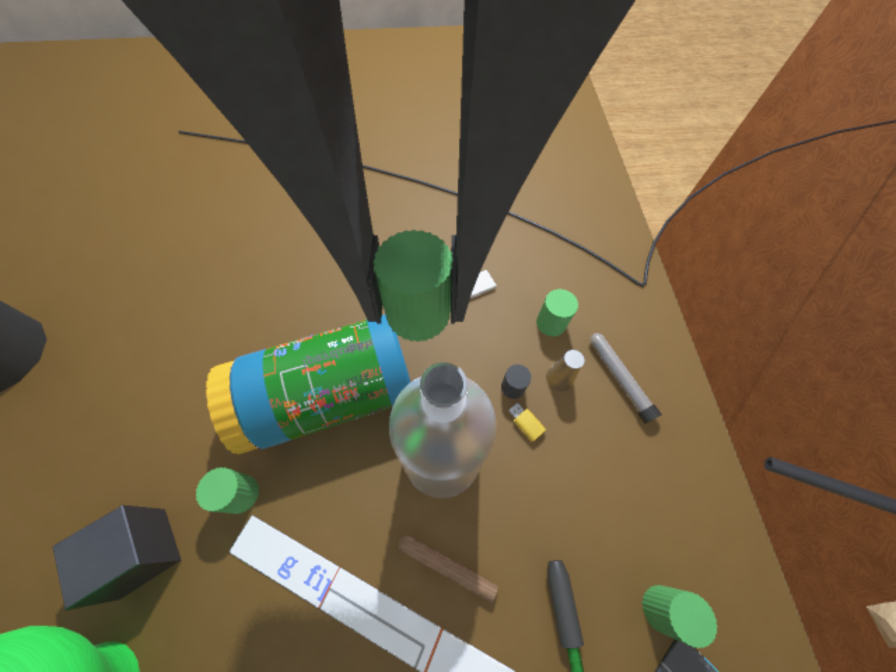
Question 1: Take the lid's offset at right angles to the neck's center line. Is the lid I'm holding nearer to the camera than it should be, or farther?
It's farther than it should be.
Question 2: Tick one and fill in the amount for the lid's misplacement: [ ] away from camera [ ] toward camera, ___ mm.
Away from camera, 24 mm
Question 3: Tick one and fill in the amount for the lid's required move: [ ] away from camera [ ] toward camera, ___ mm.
Toward camera, 24 mm
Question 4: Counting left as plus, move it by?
-7 mm
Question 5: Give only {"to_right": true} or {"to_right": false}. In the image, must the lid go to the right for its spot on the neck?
{"to_right": true}
